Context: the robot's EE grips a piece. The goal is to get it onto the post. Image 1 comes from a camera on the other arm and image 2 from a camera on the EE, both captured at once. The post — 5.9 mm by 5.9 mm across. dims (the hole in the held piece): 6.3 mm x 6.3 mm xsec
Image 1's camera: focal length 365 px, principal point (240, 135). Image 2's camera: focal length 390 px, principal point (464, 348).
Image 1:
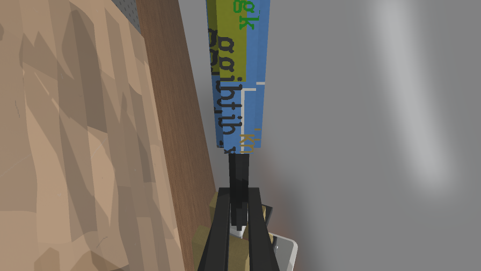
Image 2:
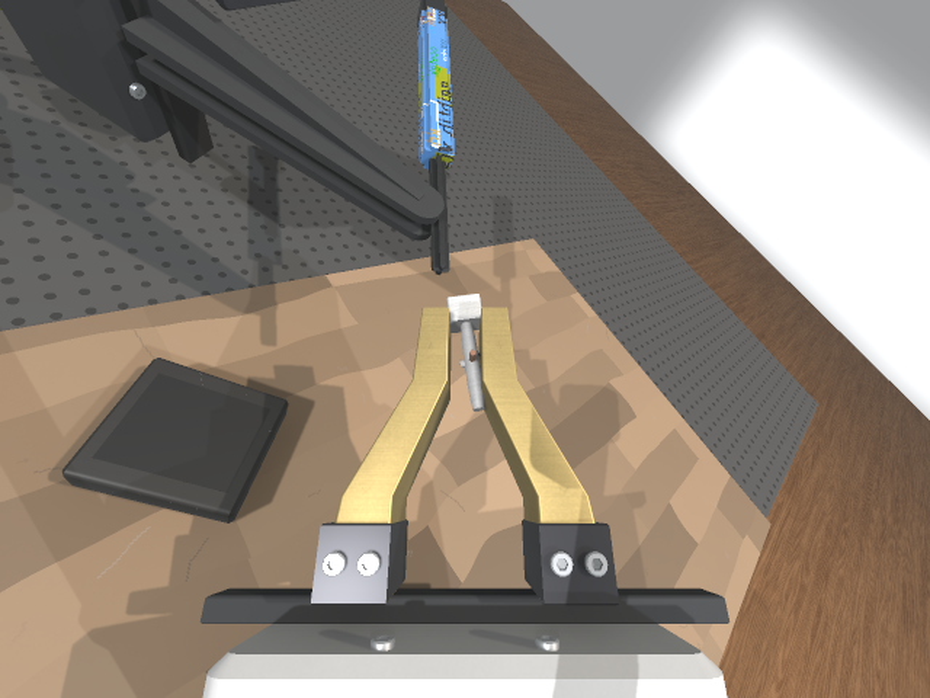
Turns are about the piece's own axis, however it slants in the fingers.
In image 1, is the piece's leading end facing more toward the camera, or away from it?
toward
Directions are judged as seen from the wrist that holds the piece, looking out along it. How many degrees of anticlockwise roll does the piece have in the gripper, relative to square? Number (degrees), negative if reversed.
-0.2
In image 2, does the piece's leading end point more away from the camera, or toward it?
away
